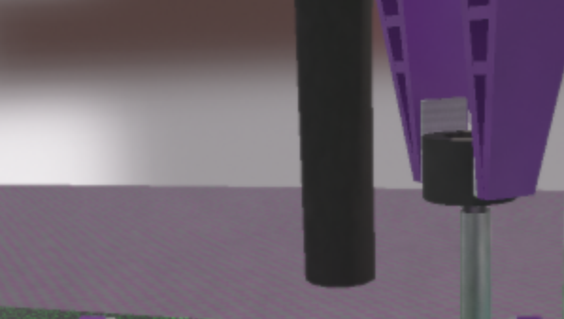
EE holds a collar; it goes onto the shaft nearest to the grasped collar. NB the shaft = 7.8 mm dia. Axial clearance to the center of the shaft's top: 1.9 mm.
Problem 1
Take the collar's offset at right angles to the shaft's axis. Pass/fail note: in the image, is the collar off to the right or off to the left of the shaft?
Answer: Off to the left

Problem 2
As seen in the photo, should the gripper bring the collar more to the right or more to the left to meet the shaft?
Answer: It should bring it more to the right.

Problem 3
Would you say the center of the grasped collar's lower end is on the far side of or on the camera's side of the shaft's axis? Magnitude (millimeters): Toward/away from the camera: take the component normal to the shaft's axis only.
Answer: Unclear from this view: somewhere between 10 mm to the camera's side and 1 mm to the far side. I'd look again from closer, or from another side.
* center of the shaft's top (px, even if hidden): (475, 204)
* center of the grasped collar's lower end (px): (469, 197)
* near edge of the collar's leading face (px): (469, 206)
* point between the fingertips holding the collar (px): (470, 187)
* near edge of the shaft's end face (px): (475, 206)
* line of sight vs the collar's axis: 79.8°
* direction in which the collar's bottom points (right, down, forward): [0.04, 0.98, 0.20]
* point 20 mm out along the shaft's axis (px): (475, 124)
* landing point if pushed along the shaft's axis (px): (469, 205)
